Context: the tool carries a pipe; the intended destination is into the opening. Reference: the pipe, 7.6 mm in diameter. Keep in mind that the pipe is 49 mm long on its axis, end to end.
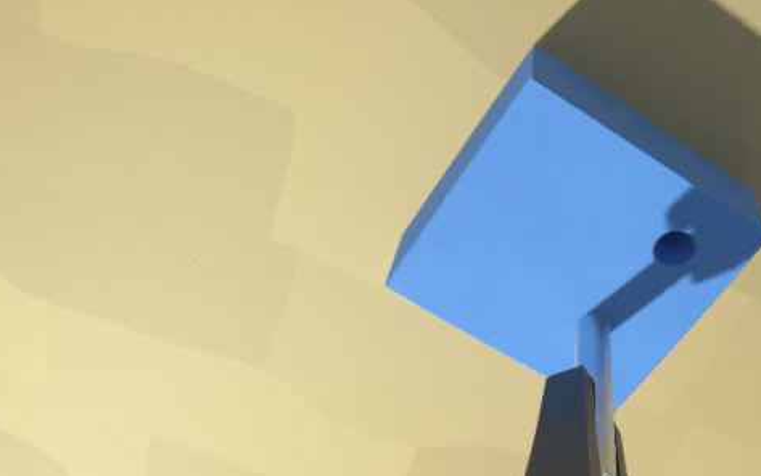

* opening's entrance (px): (675,249)
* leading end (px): (592,328)
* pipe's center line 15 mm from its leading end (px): (593,368)
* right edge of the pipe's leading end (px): (609,326)
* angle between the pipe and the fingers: 0°

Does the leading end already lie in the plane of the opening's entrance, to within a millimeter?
yes
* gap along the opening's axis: 0 mm
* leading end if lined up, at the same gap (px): (675,250)
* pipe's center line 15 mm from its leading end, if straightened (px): (595,367)
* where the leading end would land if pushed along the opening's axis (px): (592,327)

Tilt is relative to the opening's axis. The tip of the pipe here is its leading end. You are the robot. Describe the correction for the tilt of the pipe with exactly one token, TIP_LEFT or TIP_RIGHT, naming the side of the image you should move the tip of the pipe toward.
TIP_LEFT

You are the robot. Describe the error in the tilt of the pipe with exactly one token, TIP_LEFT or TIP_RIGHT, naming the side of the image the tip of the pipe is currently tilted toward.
TIP_RIGHT

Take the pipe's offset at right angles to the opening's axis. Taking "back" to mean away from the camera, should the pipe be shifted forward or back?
forward

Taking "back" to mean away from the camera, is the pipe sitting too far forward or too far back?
too far back

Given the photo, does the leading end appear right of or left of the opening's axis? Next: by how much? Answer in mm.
left, 21 mm

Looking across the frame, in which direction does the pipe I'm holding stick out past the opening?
To the left.

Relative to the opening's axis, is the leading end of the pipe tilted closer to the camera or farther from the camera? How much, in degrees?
closer, 1°
